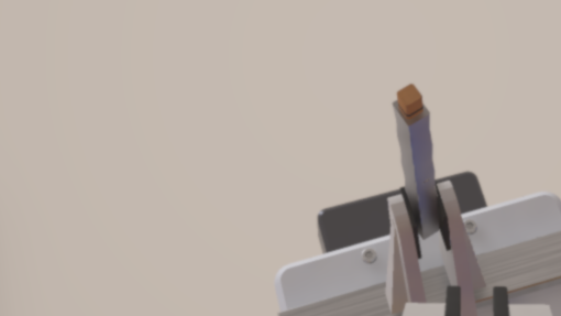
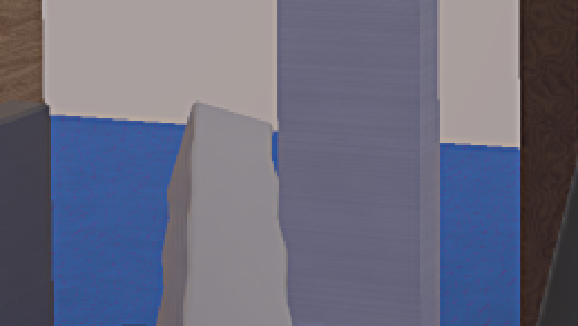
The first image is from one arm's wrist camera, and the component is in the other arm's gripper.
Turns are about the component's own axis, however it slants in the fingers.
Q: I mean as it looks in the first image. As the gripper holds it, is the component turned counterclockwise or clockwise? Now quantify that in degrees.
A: 17° counterclockwise
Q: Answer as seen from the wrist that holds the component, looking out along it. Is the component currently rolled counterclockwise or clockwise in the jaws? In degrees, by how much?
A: 17° clockwise
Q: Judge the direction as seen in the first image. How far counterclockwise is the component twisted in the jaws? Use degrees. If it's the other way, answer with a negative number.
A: 17
